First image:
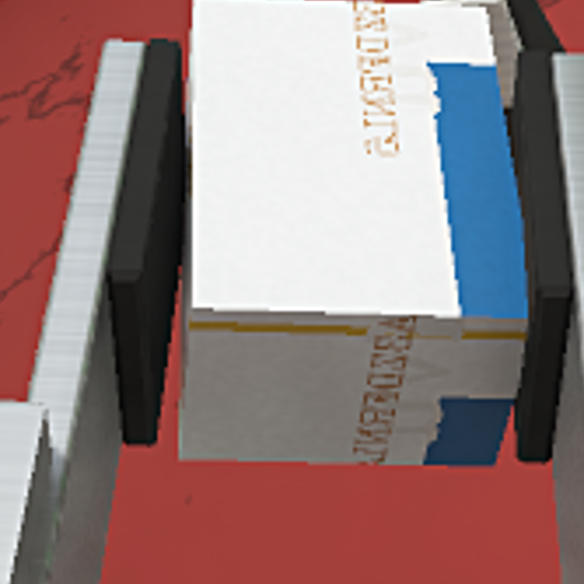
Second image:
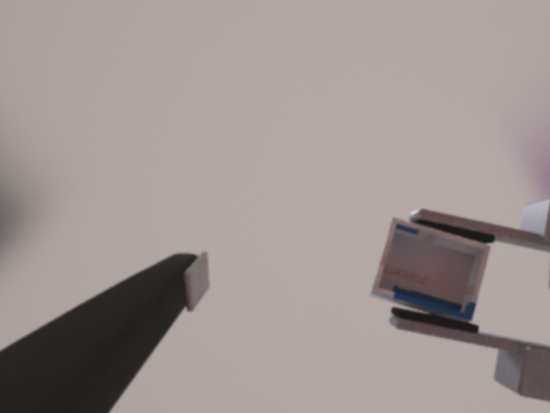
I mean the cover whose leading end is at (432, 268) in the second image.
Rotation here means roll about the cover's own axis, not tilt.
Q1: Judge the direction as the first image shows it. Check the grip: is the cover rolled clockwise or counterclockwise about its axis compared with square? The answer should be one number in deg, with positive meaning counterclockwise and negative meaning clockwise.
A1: 5

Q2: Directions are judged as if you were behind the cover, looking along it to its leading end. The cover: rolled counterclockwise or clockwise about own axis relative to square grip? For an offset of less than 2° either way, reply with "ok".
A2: Counterclockwise

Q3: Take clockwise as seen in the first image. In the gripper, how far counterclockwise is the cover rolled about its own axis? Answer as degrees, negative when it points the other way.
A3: 5

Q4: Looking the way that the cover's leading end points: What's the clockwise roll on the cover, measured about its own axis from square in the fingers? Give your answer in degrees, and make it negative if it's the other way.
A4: -5
